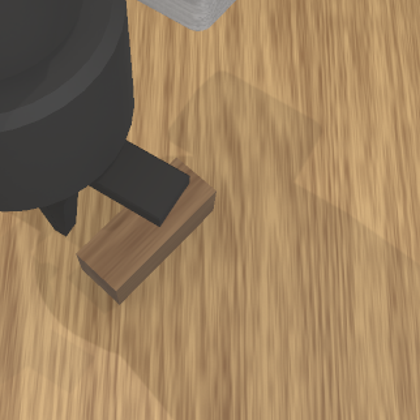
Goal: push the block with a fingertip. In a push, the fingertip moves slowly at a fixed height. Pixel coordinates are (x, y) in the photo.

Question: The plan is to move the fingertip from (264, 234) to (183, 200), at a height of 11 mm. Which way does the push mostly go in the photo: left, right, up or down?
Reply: left

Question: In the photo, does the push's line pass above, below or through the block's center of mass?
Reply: Above it

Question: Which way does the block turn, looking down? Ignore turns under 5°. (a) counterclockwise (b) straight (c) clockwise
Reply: a
